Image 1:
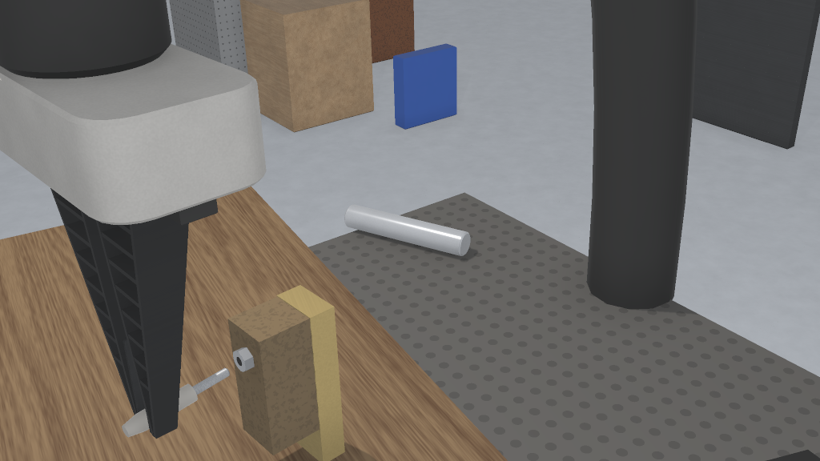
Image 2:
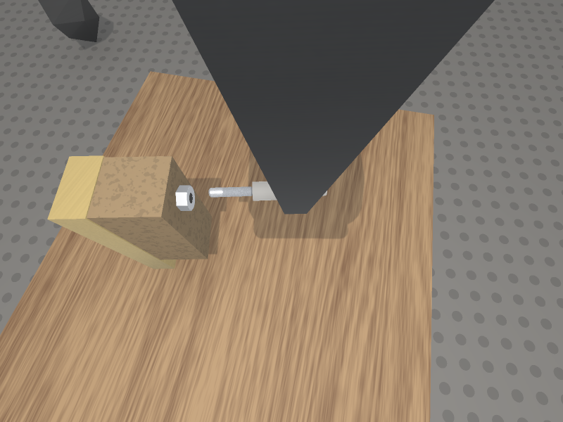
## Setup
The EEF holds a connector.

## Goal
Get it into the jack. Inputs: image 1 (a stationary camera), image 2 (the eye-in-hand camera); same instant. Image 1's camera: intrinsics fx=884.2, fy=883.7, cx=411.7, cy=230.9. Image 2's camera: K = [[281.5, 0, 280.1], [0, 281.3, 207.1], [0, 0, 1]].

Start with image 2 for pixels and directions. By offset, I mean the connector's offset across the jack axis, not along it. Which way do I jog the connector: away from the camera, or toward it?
toward

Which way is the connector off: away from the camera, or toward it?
away

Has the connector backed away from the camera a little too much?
Yes

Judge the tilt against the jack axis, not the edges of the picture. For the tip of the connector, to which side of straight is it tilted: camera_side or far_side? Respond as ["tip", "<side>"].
["tip", "camera_side"]

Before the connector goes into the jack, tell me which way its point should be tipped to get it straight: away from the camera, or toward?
Away

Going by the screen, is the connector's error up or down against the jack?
The error is up on the screen.

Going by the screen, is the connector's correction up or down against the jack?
The correction is down on the screen.
